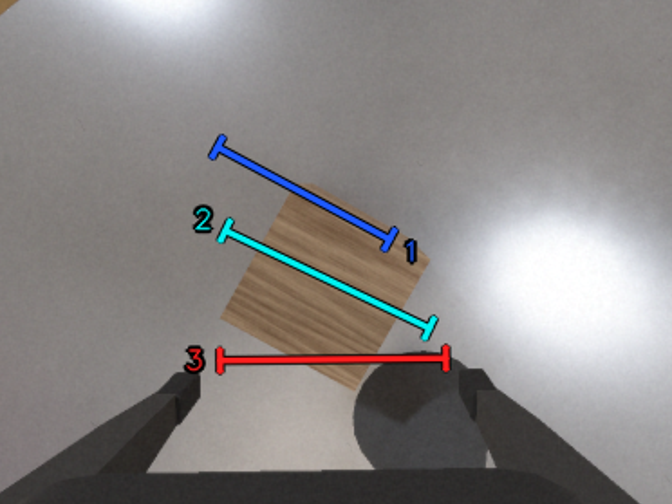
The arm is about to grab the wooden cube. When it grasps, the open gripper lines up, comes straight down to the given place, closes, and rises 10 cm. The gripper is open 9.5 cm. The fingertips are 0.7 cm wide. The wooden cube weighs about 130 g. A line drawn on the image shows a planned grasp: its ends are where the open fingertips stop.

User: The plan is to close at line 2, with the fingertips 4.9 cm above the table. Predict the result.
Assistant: It's held firmly, and lifts cleanly.
